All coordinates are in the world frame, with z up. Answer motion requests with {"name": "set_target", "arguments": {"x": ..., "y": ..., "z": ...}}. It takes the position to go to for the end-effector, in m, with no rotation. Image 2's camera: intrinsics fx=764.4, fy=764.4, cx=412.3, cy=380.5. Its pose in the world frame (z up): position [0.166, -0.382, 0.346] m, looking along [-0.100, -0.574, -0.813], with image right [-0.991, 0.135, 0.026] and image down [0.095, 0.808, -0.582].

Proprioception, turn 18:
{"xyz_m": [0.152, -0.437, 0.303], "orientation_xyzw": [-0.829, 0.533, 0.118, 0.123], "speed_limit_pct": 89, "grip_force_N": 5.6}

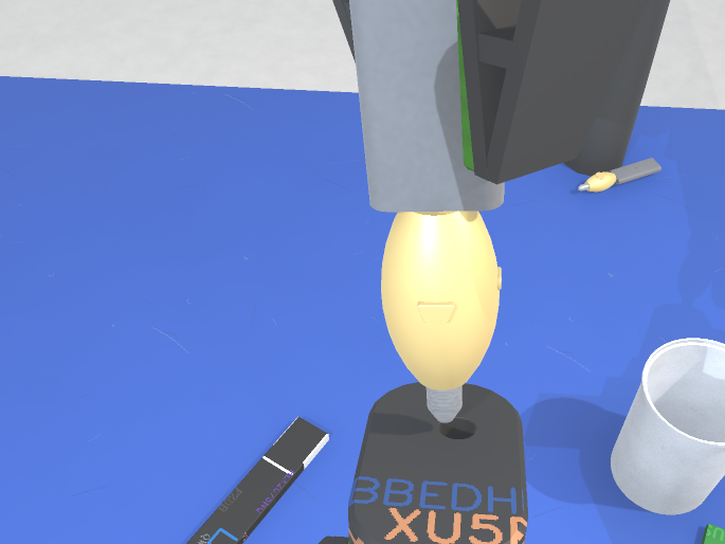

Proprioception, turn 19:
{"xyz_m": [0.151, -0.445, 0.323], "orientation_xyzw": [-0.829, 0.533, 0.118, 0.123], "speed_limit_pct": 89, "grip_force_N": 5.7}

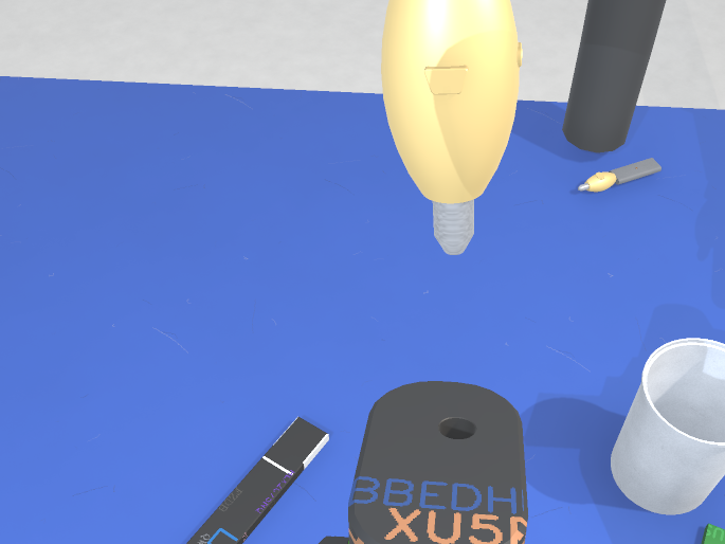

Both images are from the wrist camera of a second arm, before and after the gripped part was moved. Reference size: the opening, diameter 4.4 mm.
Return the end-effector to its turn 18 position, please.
{"name": "set_target", "arguments": {"x": 0.152, "y": -0.437, "z": 0.303}}
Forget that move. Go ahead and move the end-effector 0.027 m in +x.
{"name": "set_target", "arguments": {"x": 0.178, "y": -0.445, "z": 0.323}}
